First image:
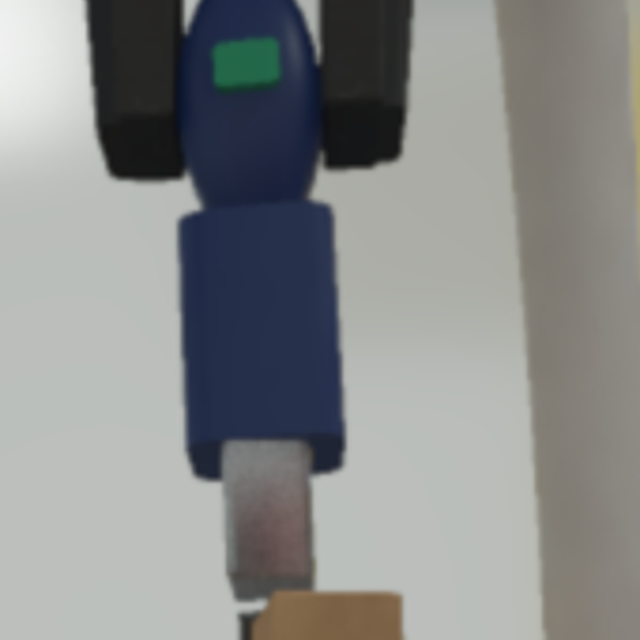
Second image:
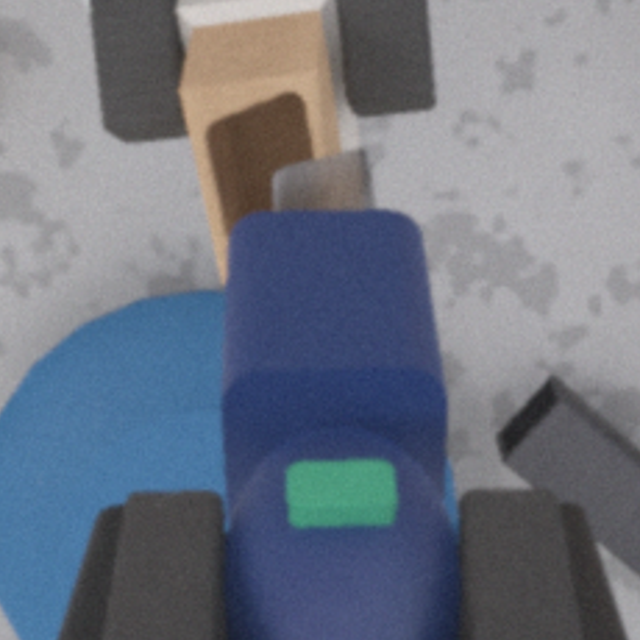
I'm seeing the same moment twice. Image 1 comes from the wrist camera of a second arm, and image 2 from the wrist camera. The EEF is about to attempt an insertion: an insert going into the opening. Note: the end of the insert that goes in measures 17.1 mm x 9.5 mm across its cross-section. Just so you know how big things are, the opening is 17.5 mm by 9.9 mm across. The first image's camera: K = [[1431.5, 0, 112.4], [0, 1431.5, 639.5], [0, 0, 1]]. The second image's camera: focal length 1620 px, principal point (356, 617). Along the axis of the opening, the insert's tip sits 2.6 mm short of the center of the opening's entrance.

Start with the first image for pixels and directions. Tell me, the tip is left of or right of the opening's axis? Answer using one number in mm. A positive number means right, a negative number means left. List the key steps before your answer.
Tip at (273, 589), opening at (322, 607)
Gap along the axis ≈ 2.6 mm
Pushed straight in, it lands at (273, 612)
Its miss has a component of 49.6 px left
Scale that way ≈ 9.24 px/mm
Offset = 49.6 / 9.24 = 5.4 mm
So: -5.4

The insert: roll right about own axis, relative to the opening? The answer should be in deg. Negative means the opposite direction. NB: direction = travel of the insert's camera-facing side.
-8

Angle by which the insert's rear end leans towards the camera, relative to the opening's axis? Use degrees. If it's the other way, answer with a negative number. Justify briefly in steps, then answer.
Tip at (273, 589)
50 mm back along its center line: (252, 162)
If it were straight, that would be at (271, 163)
The difference has a component of 2.0 px towards the camera
At about 4.04 px/mm, that's 2.0 / 4.04 = 0.5 mm
Its rear end leans asin(0.5 / 50) = 1° that way, so its tip points away from the camera
So: 1

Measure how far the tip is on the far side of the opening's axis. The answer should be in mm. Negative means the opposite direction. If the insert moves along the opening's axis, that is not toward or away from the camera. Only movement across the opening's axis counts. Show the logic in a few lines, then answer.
The first image: tip at (273, 589), opening at (322, 607)
The second image: tip at (322, 228), opening at (267, 184)
Let g be the gap along the axis, d the offset away from the first image's camera, and s the offset to the right in the first image
s ≈ -5.4 mm
In the first image it looks 2.0 mm out along the axis: 0.99 g - 0.16 d = 2.0
In the second image it looks 3.5 mm out along the axis: 0.44 g + 0.89 d + 0.12 s = 3.5
Solving: g = 2.6 mm, d = 3.4 mm
So: 3.4

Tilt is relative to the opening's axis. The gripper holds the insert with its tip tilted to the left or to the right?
The tip is tilted to the right.
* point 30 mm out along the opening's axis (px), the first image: (320, 339)
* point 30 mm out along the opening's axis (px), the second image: (251, 348)
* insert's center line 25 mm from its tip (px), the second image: (329, 364)
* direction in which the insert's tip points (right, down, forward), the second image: [-0.04, -0.65, 0.76]
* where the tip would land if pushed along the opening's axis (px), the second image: (323, 215)

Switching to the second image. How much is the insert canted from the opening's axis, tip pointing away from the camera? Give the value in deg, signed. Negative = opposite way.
1
